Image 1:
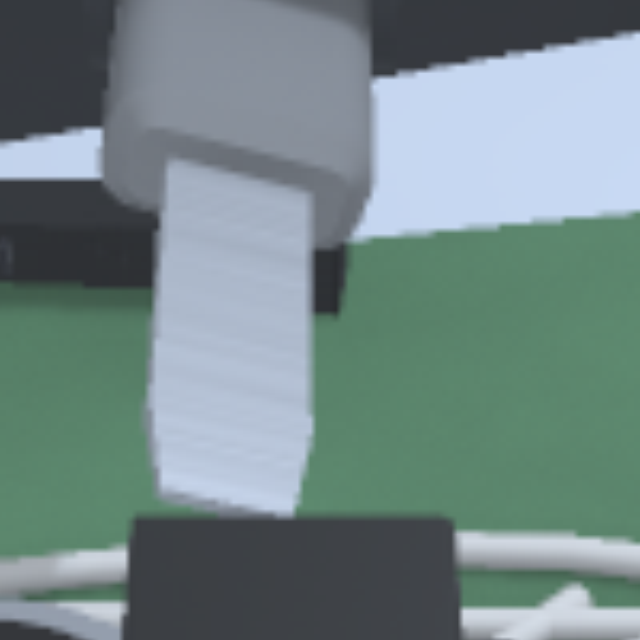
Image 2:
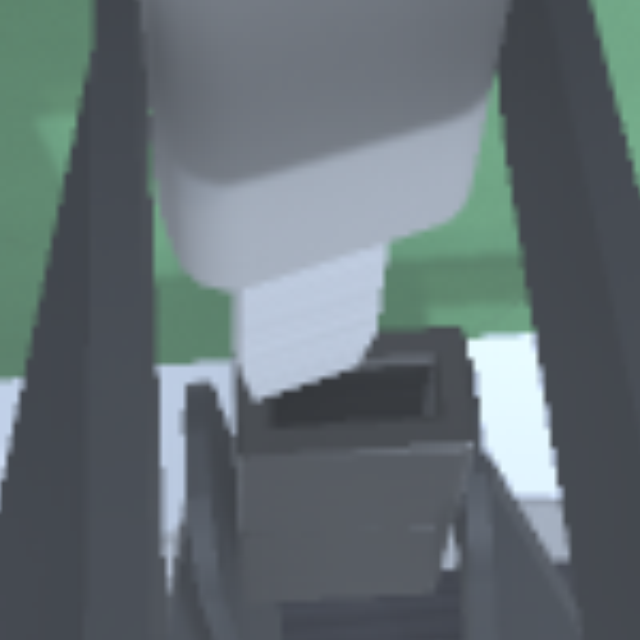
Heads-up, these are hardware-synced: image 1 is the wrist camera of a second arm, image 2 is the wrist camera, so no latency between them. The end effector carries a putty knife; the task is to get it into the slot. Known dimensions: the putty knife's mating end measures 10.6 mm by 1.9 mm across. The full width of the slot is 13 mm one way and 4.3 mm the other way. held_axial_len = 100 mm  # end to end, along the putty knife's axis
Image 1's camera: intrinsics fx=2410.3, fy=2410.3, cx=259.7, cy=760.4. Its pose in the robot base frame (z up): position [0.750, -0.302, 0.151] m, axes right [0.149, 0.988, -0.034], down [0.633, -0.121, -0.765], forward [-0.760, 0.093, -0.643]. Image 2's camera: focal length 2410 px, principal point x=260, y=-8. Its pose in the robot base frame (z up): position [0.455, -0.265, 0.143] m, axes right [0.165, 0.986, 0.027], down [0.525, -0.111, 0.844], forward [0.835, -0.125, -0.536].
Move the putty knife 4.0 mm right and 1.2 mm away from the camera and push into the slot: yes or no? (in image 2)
No. Turn the putty knife 16° clockwise, as seen from its tail end. Then make that move, and slide it straight in.
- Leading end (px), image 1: x=225, y=508
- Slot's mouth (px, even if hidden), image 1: x=292, y=578
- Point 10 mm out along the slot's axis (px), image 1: x=292, y=473
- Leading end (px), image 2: x=303, y=378
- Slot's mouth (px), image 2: x=353, y=391
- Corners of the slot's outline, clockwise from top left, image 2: x=270, y=370, x=432, y=361, x=437, y=413, x=273, y=422
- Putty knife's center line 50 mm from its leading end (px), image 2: x=319, y=110
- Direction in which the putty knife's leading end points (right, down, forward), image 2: [0.00, 0.46, 0.89]
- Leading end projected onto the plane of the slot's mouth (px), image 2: x=302, y=401
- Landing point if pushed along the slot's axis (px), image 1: x=223, y=570
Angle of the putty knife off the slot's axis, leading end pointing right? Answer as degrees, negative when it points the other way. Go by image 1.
0
